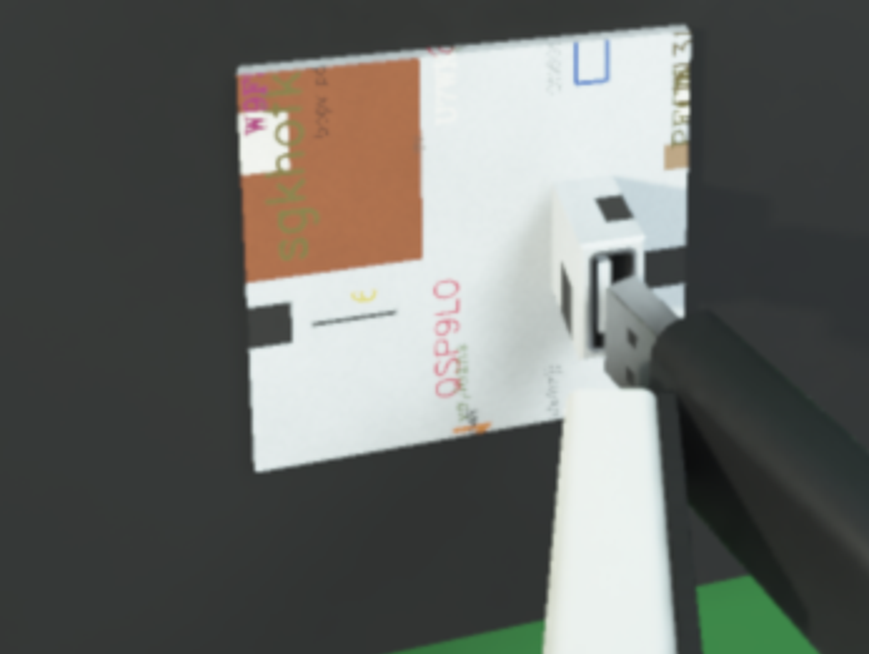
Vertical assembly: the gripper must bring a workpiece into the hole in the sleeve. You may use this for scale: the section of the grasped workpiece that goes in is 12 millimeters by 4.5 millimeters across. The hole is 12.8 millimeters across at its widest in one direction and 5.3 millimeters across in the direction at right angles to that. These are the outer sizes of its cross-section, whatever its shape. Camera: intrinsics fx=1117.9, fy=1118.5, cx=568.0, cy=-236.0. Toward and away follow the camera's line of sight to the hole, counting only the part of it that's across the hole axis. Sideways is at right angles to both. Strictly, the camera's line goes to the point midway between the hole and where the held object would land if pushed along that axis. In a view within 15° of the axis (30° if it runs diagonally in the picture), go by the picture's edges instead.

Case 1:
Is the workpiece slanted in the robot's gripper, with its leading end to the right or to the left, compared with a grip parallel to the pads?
Left
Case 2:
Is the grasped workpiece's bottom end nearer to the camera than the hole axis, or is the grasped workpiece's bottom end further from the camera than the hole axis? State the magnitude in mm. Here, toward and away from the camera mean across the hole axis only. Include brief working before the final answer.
Leading end at [618, 322], hole at [612, 300]
Gap along the axis ≈ 2.8 mm
Pushed straight in, it lands at [612, 308]
Its miss has a component of 7.8 px further from the camera
Scale that way ≈ 6.86 px/mm
Offset = 7.8 / 6.86 = 1.1 mm
Final answer: Further, 1.1 mm
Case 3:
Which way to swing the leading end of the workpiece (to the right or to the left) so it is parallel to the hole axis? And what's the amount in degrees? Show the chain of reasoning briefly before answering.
Leading end at [618, 322]
30 mm back along its center line: [790, 496]
If it were straight, that would be at [704, 516]
The difference has a component of 88.5 px to the right
At about 10.14 px/mm, that's 88.5 / 10.14 = 8.7 mm
Its back end leans asin(8.7 / 30) = 17° that way, so its leading end points to the left
Final answer: Right, 17°
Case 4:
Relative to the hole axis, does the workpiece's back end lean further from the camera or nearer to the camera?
Further
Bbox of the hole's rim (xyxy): [591, 250, 633, 349]
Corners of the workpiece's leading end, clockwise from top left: [605, 286], [635, 273], [631, 358], [602, 372]
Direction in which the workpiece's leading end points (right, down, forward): [-0.55, -0.18, 0.82]
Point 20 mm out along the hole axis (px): [663, 413]
